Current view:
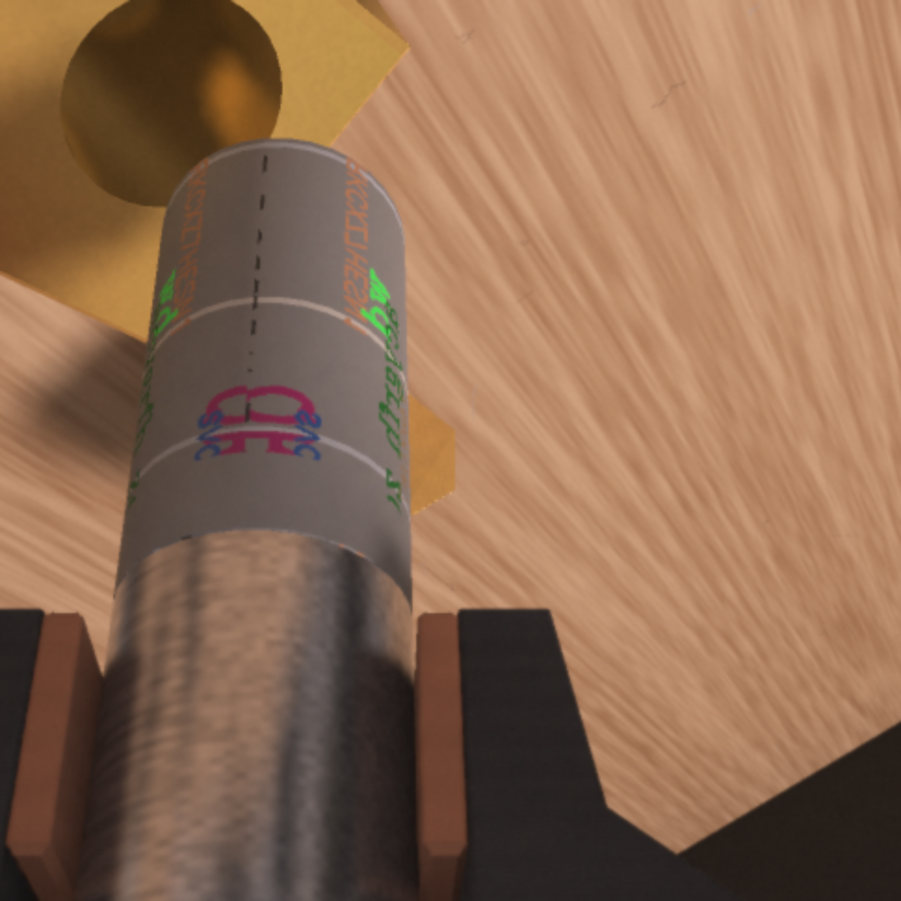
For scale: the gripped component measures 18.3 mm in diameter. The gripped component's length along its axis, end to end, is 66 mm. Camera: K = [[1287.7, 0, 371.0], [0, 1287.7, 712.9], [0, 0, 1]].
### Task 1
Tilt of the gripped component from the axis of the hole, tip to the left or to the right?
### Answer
Right
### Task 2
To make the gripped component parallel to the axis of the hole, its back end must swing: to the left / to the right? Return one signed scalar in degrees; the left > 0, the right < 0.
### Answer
-20
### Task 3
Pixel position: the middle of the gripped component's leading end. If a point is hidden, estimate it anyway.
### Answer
(284, 243)
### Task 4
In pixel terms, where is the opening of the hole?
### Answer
(174, 105)
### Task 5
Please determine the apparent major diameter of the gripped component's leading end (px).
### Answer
242 px
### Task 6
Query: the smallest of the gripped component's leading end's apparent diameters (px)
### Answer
201 px
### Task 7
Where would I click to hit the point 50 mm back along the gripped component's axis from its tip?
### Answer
(252, 836)
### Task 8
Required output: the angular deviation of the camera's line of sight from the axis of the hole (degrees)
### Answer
34 degrees
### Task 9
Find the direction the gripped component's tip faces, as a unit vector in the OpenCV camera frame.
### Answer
[0.00, -0.85, 0.53]
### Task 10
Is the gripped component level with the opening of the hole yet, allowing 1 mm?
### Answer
No
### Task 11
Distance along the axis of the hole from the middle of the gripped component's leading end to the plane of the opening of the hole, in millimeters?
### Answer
20.0 mm
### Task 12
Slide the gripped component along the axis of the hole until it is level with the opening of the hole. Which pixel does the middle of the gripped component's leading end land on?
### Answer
(205, 97)
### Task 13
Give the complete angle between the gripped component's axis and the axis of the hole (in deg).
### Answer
21 degrees
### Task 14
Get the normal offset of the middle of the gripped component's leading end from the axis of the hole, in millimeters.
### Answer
2.7 mm
